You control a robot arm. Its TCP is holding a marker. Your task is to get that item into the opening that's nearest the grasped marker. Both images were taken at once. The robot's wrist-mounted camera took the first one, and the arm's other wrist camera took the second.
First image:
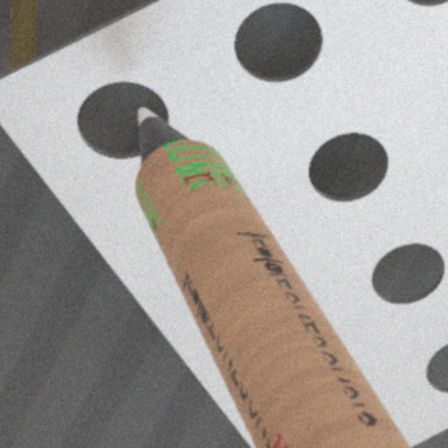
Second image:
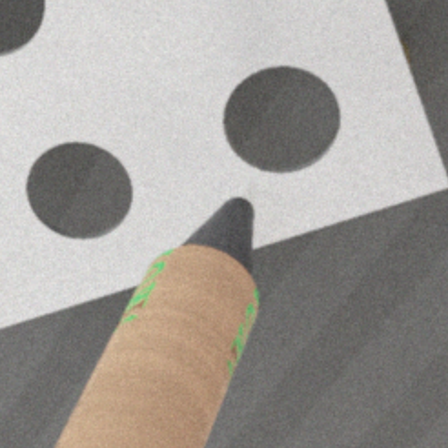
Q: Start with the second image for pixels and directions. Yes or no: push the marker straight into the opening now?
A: No. Tilt the marker's back end 9° right and 5° towards the camera, pivoting on its leading end. Move the marker 3.1 mm right and 6.5 mm towards the camera. Then slide it straight in.
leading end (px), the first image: (142, 111)
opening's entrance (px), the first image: (123, 121)
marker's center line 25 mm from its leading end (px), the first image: (177, 173)
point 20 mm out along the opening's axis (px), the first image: (130, 179)
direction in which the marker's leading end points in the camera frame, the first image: [-0.43, -0.43, 0.80]
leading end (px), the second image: (250, 185)
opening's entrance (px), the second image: (281, 120)
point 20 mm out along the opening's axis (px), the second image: (274, 181)
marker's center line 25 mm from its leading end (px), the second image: (206, 281)
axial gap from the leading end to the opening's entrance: 8.3 mm
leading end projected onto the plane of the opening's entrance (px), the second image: (253, 160)
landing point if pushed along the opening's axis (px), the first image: (139, 88)
